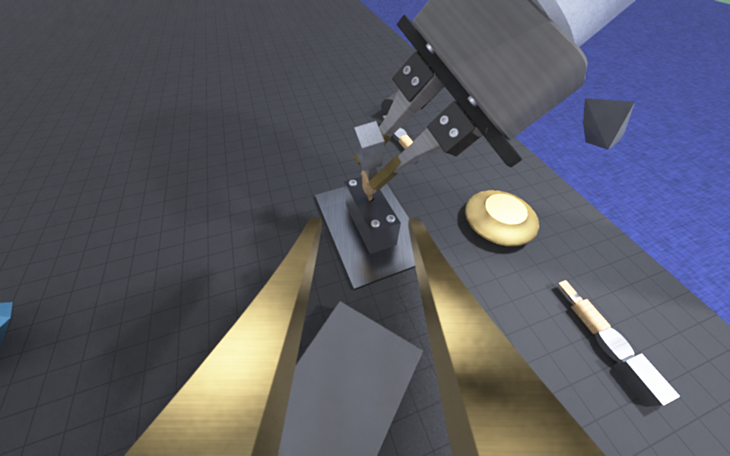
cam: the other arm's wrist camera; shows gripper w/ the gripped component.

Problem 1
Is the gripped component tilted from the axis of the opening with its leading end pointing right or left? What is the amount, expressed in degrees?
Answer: right, 1°
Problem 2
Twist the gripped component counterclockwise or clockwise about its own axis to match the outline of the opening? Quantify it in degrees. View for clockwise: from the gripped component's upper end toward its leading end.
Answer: Can't tell exactly from this view: probably between 2° clockwise and 36° counterclockwise. I'd look again from closer, or from another side.
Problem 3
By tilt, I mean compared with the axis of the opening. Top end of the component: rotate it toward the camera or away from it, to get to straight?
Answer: Away
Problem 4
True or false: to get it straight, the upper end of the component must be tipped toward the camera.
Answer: False
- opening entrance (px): (370, 197)
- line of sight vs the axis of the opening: 44°
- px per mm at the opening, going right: 1.3
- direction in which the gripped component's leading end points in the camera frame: [0.02, 0.29, 0.96]
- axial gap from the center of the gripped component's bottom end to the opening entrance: 2.3 mm
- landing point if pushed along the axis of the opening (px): (369, 198)
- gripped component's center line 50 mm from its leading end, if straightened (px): (371, 139)
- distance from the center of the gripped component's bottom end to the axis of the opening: 1.8 mm
